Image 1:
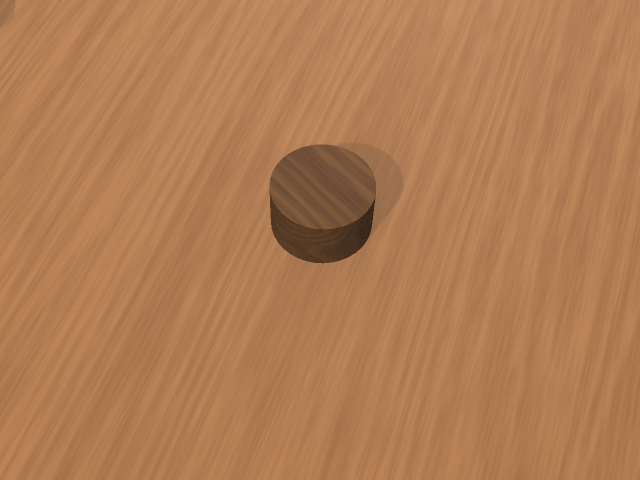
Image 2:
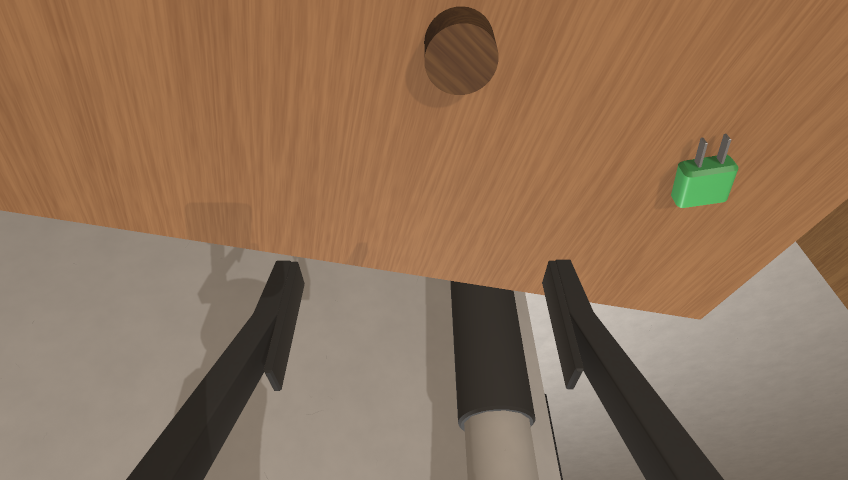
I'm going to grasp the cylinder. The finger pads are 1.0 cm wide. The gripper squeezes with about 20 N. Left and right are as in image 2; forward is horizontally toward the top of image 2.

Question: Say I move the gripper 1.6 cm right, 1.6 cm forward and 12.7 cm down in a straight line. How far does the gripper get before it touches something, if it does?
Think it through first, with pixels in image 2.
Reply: Path of the gripper's tip: (423, 271) to (459, 25)
Height above the table: 15.4 cm to 2.7 cm
Nothing is in the way.
Answer: All the way
